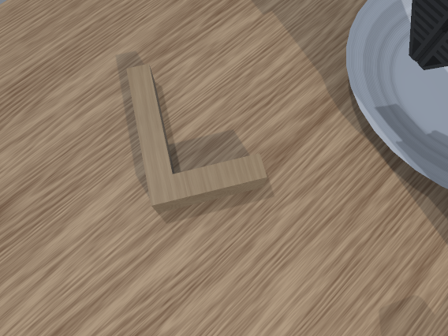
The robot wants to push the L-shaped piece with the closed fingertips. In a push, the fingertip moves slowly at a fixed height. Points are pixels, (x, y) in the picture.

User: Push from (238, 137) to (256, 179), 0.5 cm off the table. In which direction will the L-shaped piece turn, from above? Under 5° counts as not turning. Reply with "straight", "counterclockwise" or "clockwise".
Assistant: clockwise
